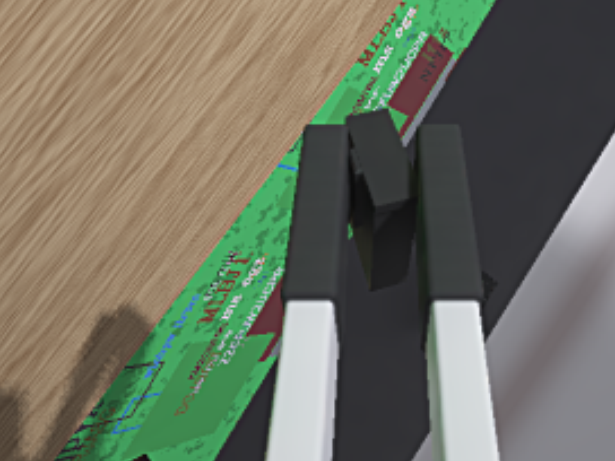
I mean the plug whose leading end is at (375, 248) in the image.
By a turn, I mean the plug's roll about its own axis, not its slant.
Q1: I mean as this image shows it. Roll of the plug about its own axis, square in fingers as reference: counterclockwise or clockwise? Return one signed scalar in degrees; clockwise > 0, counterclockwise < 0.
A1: -17.1
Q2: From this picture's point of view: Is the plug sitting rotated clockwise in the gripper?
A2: no
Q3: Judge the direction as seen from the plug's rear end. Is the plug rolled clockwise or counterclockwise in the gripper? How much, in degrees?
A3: counterclockwise, 17.1 degrees
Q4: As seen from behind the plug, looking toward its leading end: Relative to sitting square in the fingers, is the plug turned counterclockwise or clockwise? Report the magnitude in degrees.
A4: counterclockwise, 17.1 degrees
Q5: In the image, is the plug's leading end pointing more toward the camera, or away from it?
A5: away
